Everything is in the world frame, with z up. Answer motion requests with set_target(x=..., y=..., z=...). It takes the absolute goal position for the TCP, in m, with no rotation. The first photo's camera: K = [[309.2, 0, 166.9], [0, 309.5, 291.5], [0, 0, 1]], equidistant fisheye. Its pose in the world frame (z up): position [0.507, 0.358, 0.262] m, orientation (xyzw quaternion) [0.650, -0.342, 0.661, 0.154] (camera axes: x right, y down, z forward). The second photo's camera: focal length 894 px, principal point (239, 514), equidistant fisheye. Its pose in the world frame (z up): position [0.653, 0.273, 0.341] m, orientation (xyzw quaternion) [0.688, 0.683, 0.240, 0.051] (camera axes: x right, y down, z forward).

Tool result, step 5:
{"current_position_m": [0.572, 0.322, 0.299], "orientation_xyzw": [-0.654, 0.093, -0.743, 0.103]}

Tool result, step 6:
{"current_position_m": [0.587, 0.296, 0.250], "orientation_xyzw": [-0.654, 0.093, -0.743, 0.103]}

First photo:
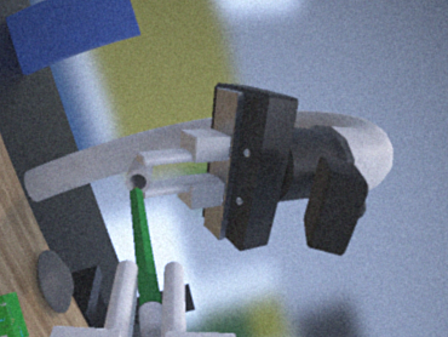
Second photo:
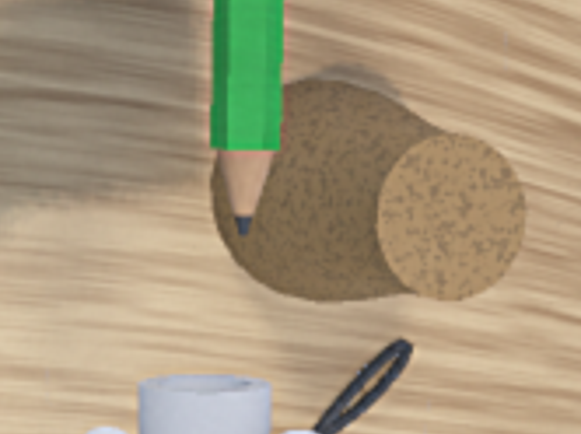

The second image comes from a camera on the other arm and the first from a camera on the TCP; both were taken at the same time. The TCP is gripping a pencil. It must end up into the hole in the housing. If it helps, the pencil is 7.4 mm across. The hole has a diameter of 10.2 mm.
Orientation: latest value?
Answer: [-0.654, 0.093, -0.743, 0.103]

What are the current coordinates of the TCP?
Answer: [0.587, 0.296, 0.250]

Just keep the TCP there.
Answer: set_target(x=0.587, y=0.296, z=0.250)
